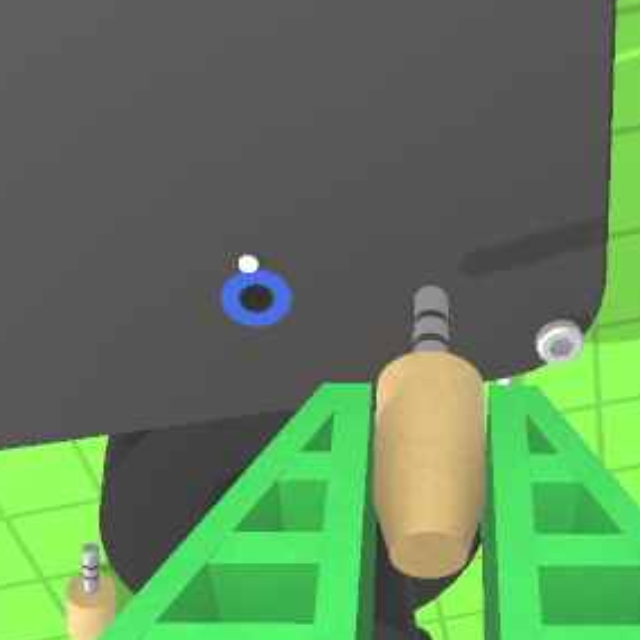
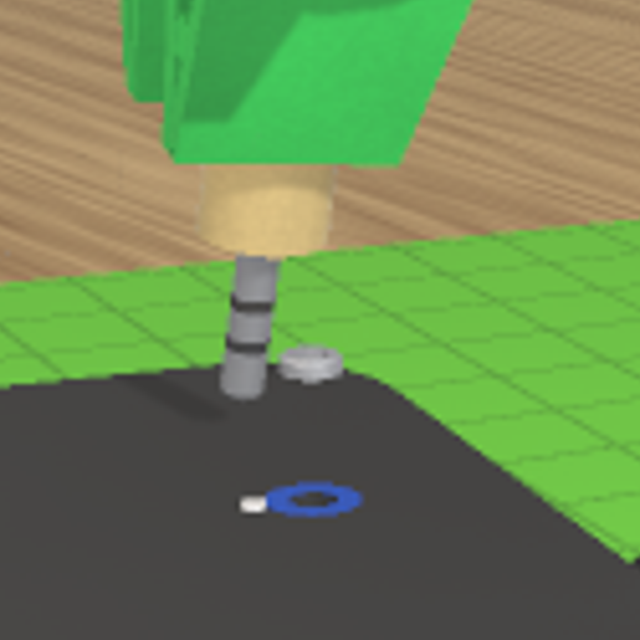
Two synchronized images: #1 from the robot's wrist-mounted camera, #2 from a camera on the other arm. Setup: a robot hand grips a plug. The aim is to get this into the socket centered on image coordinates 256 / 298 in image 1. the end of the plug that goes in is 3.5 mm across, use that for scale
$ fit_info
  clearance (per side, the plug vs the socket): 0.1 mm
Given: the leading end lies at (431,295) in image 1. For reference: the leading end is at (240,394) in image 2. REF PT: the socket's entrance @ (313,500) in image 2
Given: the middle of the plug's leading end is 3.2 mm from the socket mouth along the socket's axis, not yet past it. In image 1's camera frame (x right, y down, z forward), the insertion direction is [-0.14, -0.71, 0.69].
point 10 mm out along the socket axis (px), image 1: (258,358)
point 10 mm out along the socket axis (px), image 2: (316,373)
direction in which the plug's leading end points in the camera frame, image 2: [-0.17, 0.96, 0.21]
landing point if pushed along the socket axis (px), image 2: (240,431)
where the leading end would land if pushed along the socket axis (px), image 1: (427,277)
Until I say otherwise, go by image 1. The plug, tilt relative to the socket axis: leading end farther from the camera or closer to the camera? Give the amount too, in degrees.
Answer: 3° closer
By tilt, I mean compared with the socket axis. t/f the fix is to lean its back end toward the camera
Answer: true
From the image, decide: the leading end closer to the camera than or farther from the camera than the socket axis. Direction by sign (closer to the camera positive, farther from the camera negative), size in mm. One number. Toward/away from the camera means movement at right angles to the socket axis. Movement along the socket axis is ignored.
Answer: 0
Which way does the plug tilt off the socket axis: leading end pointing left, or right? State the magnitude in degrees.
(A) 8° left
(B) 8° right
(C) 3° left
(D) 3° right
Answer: B
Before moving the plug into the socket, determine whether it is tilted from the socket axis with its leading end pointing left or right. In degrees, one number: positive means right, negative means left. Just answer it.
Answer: 8
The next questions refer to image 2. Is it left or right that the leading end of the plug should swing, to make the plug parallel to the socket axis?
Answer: right
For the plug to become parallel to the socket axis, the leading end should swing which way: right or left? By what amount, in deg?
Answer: 5° right
